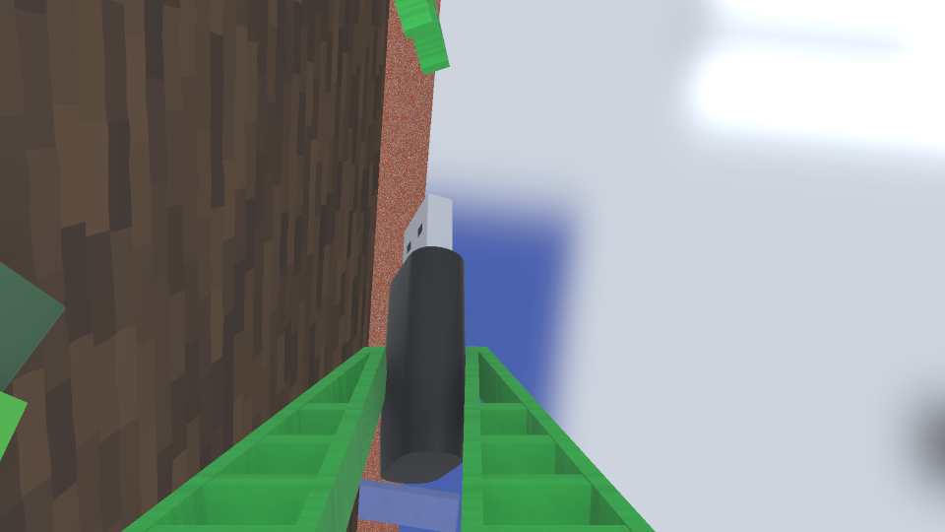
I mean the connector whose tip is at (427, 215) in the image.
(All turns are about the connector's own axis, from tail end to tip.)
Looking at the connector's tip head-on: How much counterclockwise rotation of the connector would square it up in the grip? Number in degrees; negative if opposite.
-25

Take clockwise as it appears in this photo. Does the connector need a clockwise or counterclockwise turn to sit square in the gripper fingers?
Counterclockwise

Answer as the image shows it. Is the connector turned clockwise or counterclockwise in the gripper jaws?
Clockwise
